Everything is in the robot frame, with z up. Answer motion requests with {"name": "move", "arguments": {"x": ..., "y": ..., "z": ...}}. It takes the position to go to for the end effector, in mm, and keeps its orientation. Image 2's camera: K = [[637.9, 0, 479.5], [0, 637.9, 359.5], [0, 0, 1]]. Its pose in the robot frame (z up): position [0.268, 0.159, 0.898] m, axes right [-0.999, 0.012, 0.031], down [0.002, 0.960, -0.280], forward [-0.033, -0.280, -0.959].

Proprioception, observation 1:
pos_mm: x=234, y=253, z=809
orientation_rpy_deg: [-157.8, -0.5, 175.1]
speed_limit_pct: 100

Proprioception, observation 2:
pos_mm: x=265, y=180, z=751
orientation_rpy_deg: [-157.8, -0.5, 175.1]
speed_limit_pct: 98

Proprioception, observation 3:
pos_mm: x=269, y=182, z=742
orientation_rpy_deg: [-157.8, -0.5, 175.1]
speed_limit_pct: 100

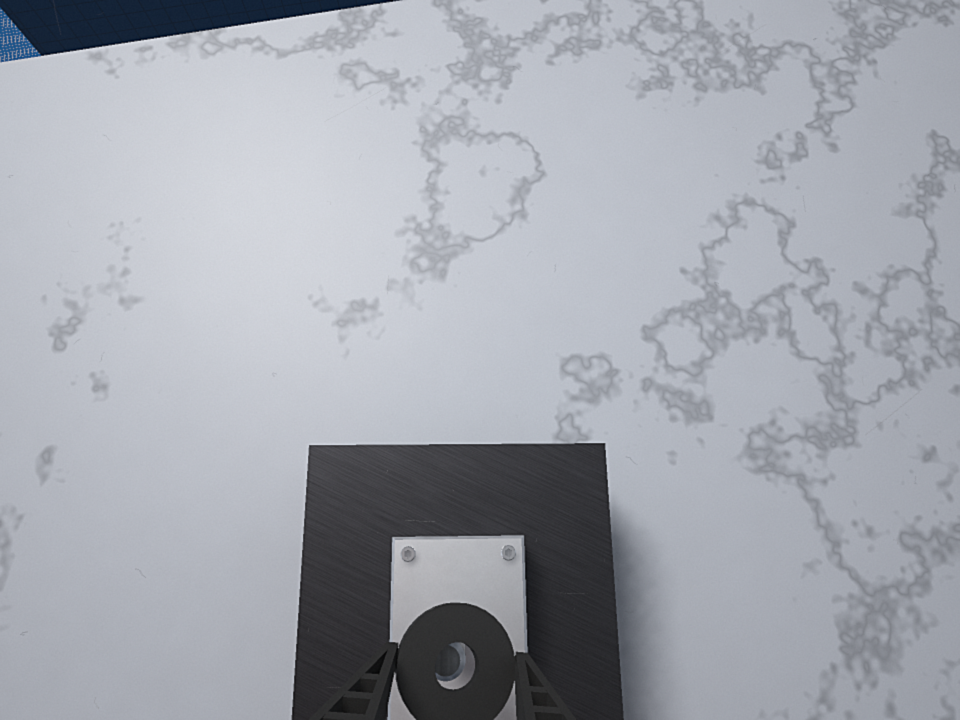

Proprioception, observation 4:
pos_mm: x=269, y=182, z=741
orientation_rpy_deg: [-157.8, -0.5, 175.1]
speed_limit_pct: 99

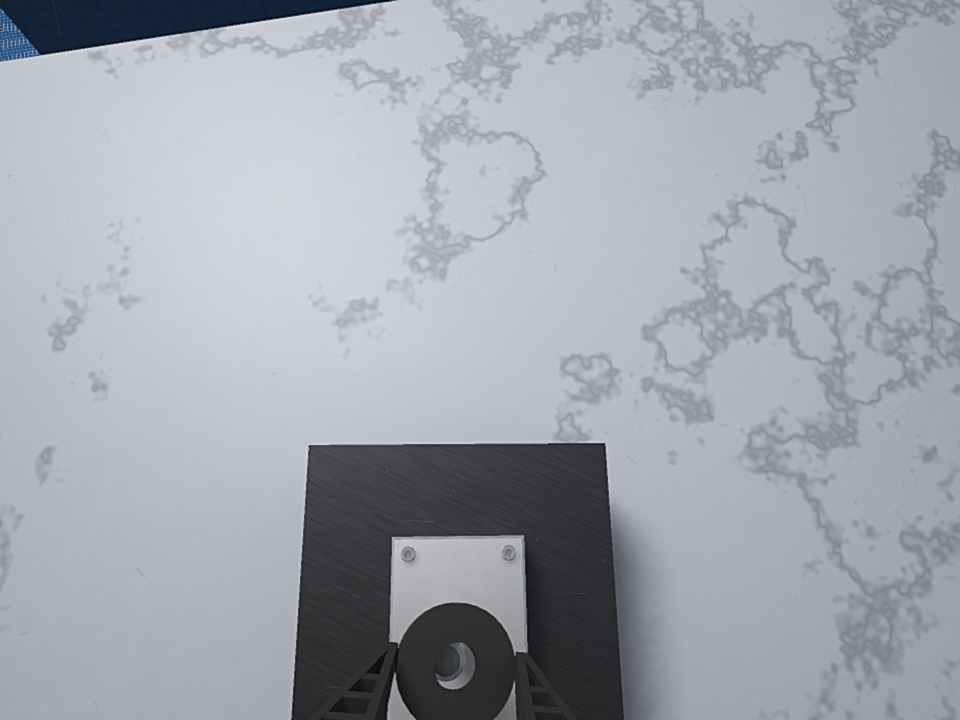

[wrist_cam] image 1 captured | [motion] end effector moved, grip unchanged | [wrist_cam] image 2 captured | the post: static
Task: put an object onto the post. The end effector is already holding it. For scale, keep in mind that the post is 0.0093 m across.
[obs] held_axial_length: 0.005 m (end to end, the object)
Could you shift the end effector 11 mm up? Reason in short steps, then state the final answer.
Now at x=269, y=182, z=741
Move by x=0, y=0, z=11
x: 269 + 0 = 269
y: 182 + 0 = 182
z: 741 + 11 = 752
Answer: {"name": "move", "arguments": {"x": 269, "y": 182, "z": 752}}

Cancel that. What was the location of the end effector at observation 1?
x=234, y=253, z=809

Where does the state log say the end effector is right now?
x=269, y=182, z=741

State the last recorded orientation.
[-157.8, -0.5, 175.1]
